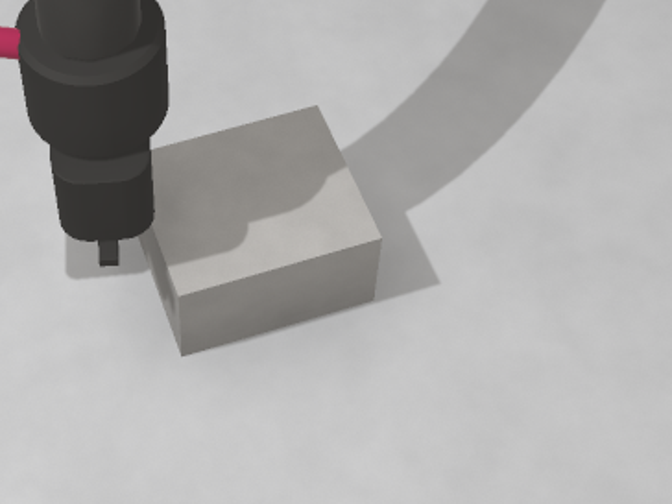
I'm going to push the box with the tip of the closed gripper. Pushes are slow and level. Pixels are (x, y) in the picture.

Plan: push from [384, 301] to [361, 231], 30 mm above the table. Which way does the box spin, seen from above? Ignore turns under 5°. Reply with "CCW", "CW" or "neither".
CCW

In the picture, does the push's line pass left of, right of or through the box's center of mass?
Right of it

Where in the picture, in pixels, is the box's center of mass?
[250, 228]

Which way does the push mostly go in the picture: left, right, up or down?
up
